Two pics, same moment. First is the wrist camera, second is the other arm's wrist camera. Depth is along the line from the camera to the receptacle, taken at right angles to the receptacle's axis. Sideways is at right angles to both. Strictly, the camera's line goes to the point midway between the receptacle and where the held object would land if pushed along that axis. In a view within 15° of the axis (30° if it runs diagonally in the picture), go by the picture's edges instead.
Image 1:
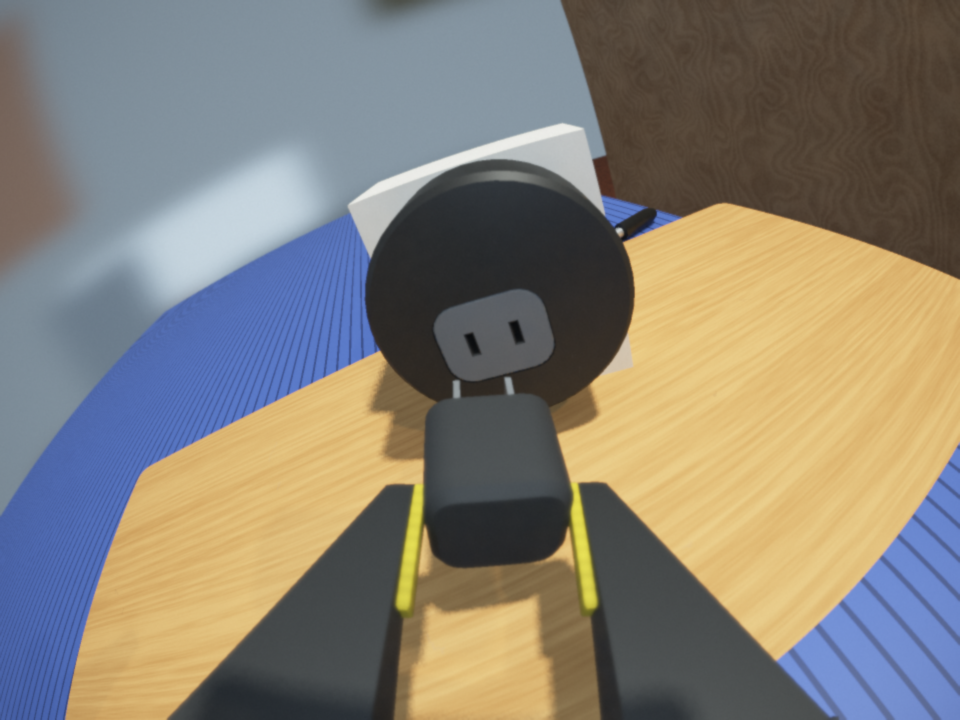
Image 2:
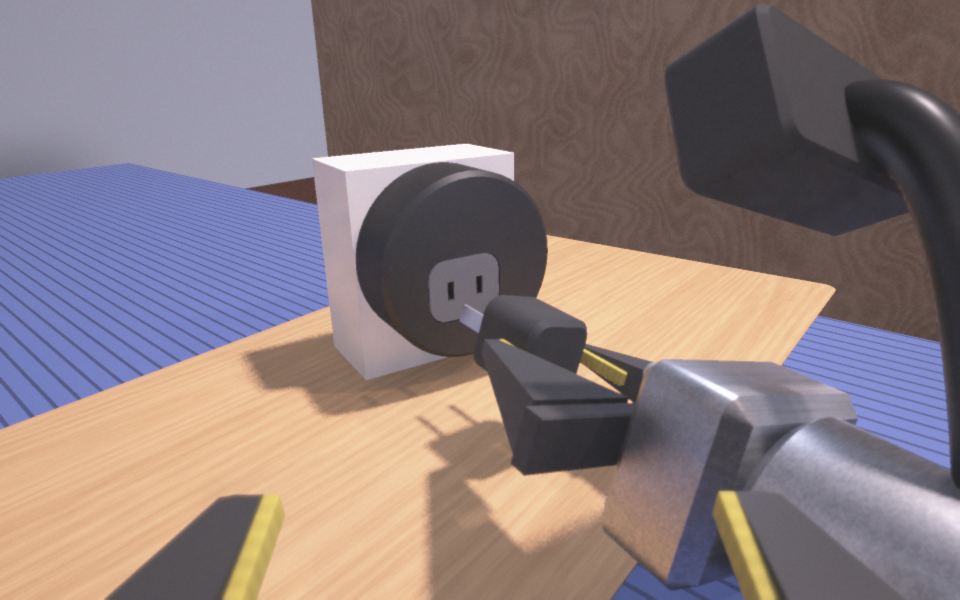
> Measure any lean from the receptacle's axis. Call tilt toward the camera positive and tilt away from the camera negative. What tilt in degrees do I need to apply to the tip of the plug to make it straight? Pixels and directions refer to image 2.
-5°
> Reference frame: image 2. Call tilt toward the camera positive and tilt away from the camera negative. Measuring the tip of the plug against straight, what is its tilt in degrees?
+5°
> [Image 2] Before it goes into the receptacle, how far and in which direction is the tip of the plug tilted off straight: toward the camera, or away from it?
5° toward the camera
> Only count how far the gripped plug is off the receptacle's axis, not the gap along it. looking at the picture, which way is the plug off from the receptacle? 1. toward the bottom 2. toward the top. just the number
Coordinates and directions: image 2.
1
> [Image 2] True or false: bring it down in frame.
False
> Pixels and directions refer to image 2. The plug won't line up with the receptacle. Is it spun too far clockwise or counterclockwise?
It's spun 17° too far clockwise.
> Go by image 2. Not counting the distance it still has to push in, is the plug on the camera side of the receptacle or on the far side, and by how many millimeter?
On the camera side, 1 mm.
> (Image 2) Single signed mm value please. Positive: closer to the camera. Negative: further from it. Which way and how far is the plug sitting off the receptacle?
1
